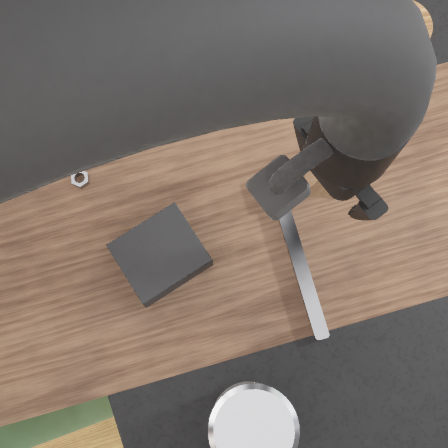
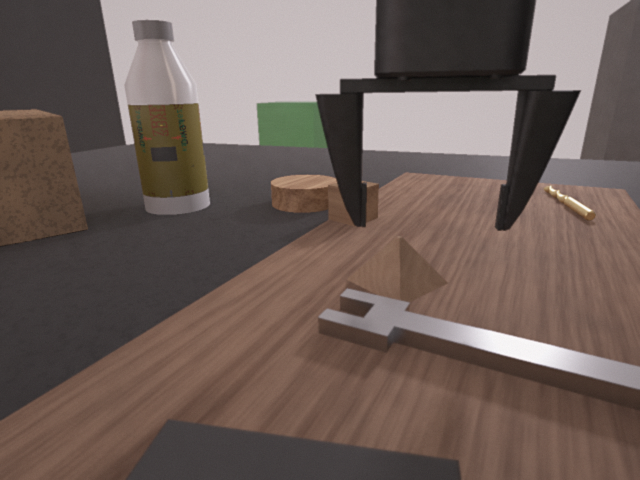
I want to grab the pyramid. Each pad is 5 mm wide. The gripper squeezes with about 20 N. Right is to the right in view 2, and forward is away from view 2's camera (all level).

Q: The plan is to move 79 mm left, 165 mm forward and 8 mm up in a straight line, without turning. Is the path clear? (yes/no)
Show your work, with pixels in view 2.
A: Path of the gripper's tip: (429, 227) to (289, 158)
Height above the table: 36 mm to 44 mm
Nothing is in the way.
Answer: yes
